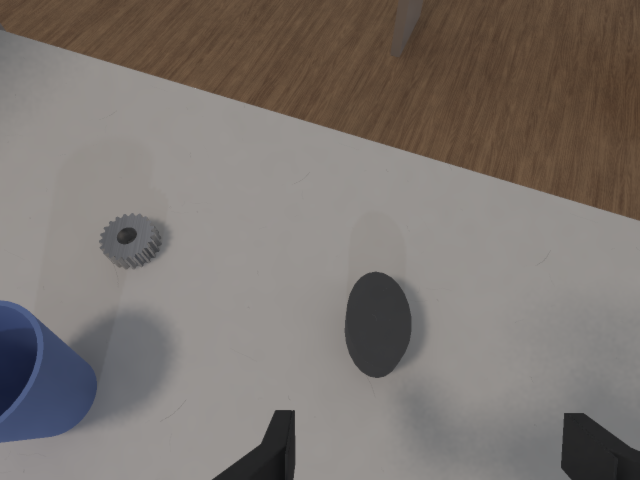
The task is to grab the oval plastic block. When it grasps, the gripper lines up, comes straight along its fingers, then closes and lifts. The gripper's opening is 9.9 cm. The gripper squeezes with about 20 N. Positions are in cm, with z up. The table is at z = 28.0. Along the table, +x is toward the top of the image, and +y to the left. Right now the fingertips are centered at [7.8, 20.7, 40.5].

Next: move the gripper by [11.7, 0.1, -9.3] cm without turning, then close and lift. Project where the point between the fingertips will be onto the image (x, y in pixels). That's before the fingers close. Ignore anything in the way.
[377, 265]

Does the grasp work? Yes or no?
No
